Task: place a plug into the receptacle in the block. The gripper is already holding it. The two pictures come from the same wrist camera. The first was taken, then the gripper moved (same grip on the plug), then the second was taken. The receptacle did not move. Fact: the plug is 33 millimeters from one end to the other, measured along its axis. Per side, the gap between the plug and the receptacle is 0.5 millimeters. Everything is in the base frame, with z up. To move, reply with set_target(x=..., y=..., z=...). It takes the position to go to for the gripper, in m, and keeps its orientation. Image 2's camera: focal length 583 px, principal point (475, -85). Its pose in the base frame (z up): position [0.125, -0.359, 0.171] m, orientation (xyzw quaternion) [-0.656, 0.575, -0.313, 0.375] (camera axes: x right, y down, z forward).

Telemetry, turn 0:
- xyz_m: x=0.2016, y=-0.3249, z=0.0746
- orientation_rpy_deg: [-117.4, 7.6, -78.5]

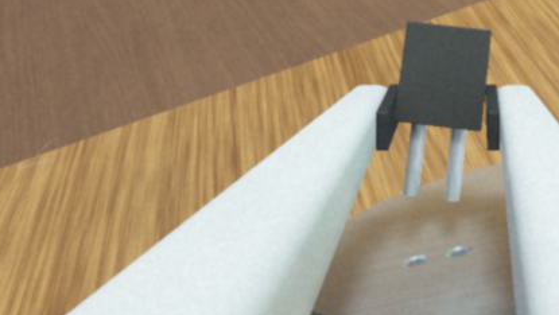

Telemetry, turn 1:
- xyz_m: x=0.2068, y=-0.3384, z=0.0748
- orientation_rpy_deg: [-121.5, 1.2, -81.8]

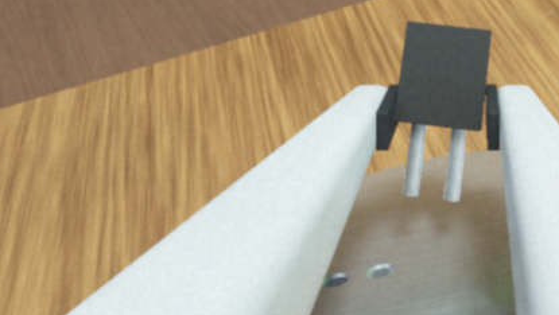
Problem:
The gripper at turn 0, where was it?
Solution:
x=0.2016, y=-0.3249, z=0.0746
